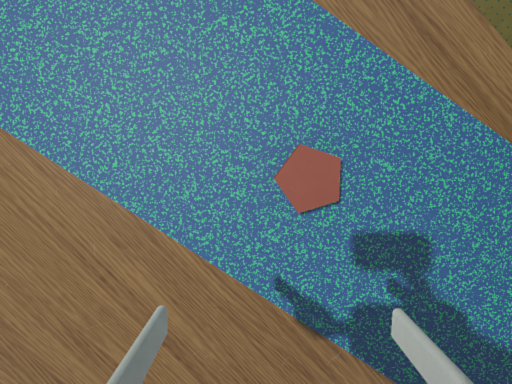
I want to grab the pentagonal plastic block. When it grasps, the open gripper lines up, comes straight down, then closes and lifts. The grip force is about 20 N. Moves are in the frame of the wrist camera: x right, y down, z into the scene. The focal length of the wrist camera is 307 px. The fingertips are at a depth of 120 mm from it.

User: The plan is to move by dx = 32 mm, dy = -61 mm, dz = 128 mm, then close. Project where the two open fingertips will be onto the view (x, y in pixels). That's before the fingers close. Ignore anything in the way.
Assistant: (252, 177) and (360, 179)

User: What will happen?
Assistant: It's held firmly, and lifts cleanly.

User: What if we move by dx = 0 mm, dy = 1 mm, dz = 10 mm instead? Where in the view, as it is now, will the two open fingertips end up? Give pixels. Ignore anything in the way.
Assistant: (174, 313) and (380, 315)

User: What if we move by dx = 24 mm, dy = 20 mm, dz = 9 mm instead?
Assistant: (231, 359) and (439, 362)

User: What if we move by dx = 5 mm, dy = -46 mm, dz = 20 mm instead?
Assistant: (192, 201) and (382, 203)

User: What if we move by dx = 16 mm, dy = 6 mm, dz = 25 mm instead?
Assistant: (216, 311) and (400, 313)

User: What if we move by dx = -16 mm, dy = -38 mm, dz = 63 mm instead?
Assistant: (171, 212) and (317, 213)

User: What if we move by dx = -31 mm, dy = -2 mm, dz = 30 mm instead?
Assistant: (123, 289) and (301, 291)

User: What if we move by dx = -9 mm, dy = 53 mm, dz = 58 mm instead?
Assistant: (180, 369) and (330, 371)

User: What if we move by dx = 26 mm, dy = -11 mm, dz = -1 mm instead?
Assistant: (233, 292) and (458, 294)
